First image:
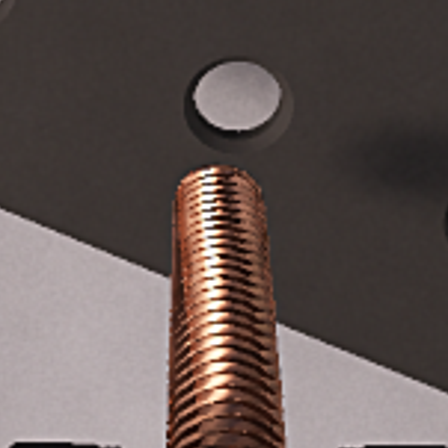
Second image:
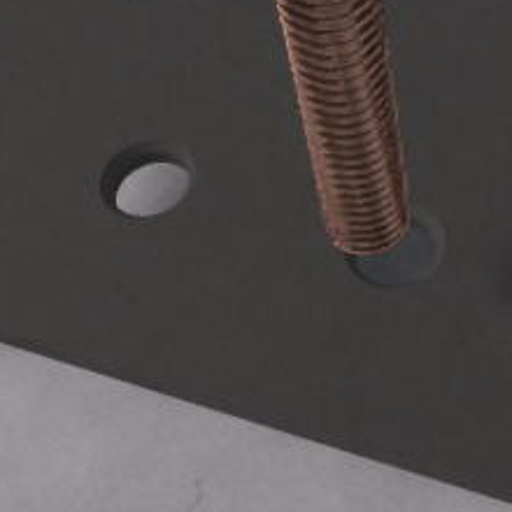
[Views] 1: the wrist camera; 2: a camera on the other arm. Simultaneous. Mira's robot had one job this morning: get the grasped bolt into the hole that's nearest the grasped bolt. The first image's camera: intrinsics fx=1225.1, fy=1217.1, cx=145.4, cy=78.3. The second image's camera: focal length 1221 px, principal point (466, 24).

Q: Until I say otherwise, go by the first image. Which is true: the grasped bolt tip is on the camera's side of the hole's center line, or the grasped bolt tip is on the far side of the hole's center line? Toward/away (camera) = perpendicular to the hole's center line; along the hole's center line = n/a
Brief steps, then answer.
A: The first image: tip at (218, 201), hole at (238, 106)
The second image: tip at (368, 221), hole at (394, 244)
Let g be the gap along the axis, d the offset away from the first image's camera, and s the offset to the right in the first image
s ≈ -2.7 mm
In the first image it looks 10.3 mm out along the axis: 0.44 g + 0.9 d + 0.02 s = 10.3
In the second image it looks 3.0 mm out along the axis: 0.53 g - 0.84 d + 0.02 s = 3.0
Solving: g = 13.5 mm, d = 4.9 mm
So: far side
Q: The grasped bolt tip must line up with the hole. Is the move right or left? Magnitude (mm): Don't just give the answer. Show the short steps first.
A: Tip at (218, 201), hole at (238, 106)
Gap along the axis ≈ 13.5 mm
Pushed straight in, it lands at (217, 143)
Its miss has a component of 22.9 px left
Scale that way ≈ 8.47 px/mm
Offset = 22.9 / 8.47 = 2.7 mm
So: 2.7 mm right
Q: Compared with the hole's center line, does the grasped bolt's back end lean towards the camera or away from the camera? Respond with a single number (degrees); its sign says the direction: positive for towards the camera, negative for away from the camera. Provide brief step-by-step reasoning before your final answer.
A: If it were straight, the grasped bolt would be seen about 31° from end-on
It's seen about 31° from end-on
Its back end leans 31 - 31 = 0°
So: 0
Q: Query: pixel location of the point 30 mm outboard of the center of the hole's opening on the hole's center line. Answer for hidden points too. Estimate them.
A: (247, 244)
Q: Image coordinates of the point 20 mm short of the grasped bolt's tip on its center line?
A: (222, 308)
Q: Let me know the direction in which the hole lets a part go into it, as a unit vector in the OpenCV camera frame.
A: [0.04, -0.42, 0.91]
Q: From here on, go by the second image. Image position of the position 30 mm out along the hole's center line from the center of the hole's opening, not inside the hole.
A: (372, 96)
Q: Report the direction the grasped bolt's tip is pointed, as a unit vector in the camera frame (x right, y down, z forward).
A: [0.04, 0.67, 0.74]
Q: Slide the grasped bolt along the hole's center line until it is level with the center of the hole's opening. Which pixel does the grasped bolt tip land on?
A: (378, 281)
